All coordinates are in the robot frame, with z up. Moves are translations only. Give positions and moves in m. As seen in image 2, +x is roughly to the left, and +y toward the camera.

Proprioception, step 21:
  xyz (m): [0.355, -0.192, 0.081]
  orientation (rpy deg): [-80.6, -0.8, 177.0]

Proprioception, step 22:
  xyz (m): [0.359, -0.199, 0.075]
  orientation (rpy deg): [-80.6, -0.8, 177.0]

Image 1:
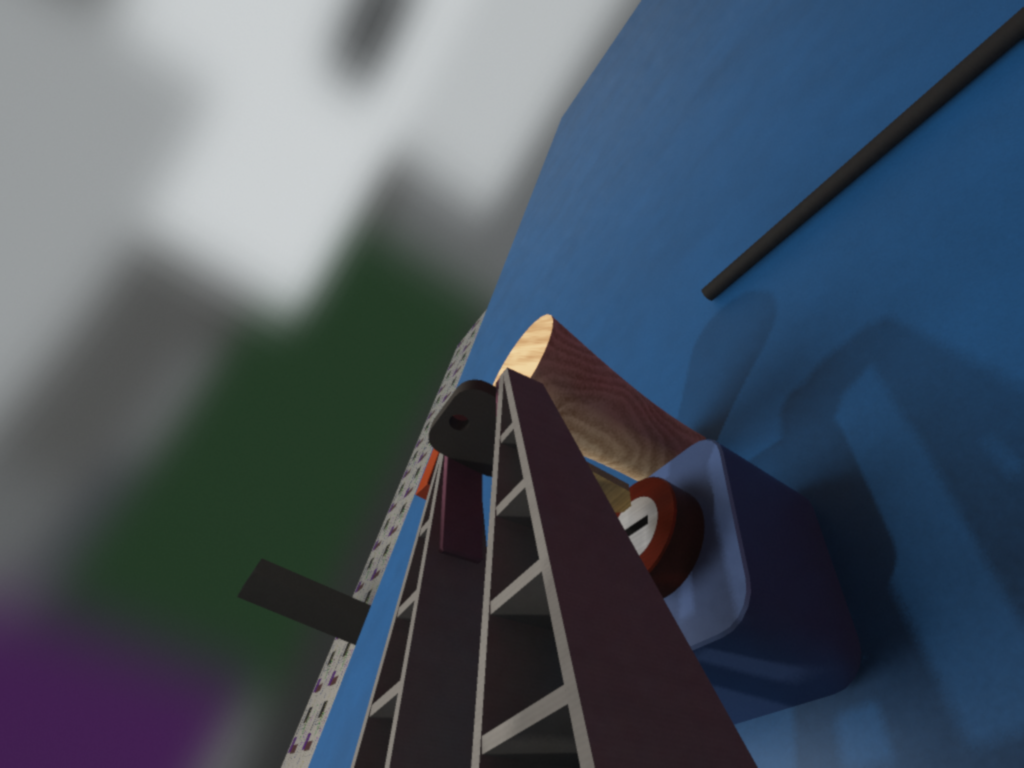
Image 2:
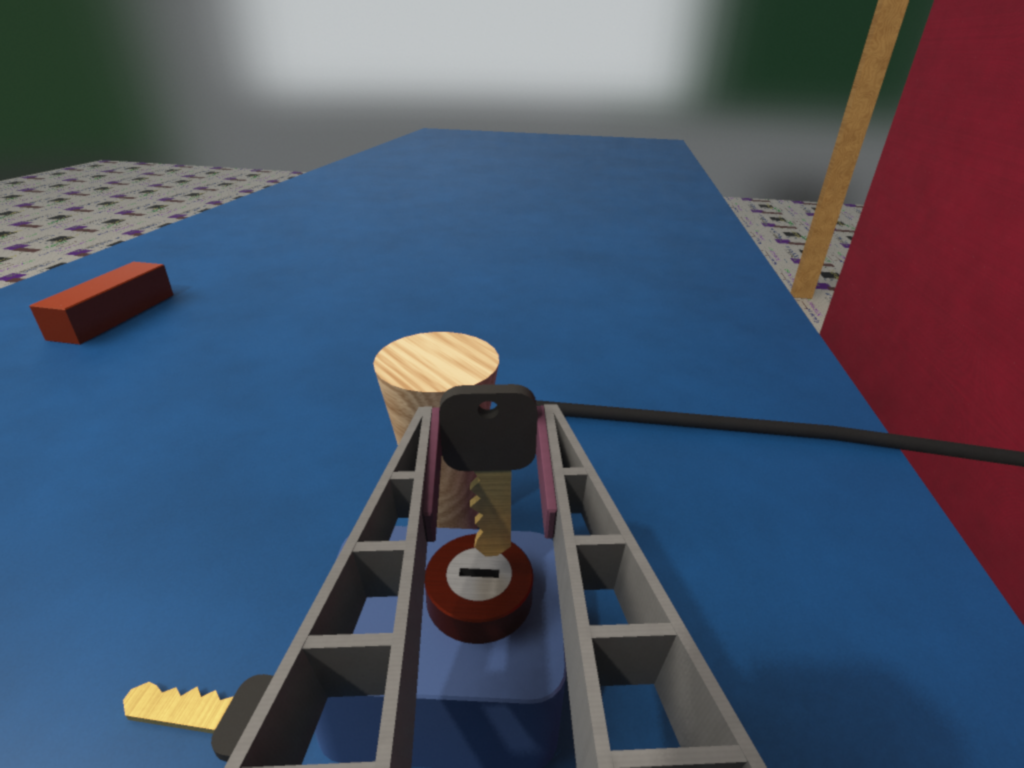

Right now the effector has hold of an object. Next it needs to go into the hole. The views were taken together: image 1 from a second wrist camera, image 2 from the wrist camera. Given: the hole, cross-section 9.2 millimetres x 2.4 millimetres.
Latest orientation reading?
[-80.6, -0.8, 177.0]

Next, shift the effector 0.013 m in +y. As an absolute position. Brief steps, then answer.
Now at [0.359, -0.199, 0.075]
Move by [0.000, 0.013, 0.000]
x: 0.359 + 0.000 = 0.359
y: -0.199 + 0.013 = -0.186
z: 0.075 + 0.000 = 0.075
=> [0.359, -0.186, 0.075]
